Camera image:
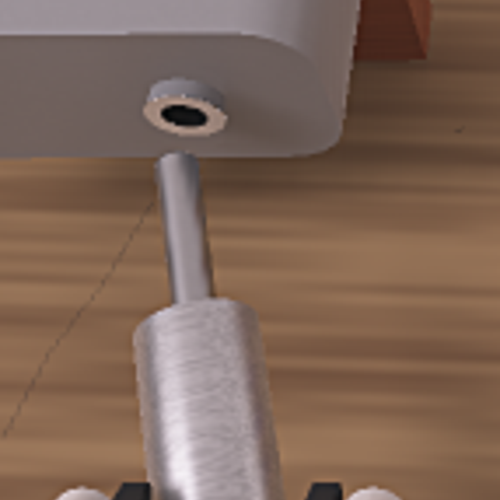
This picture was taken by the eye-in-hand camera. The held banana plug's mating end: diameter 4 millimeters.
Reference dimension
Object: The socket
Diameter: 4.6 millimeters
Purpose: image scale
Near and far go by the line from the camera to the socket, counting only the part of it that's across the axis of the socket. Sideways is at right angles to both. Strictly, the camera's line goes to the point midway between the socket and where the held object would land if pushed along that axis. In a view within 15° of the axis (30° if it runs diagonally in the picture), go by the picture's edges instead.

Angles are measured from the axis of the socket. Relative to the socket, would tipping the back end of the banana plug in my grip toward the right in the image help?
No
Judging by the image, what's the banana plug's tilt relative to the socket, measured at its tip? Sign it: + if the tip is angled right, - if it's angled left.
-15°
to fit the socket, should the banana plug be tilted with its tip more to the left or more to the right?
right
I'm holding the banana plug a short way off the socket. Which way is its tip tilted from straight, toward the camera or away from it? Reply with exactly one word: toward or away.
away
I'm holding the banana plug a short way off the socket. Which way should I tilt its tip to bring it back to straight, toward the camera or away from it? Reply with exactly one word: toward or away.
toward
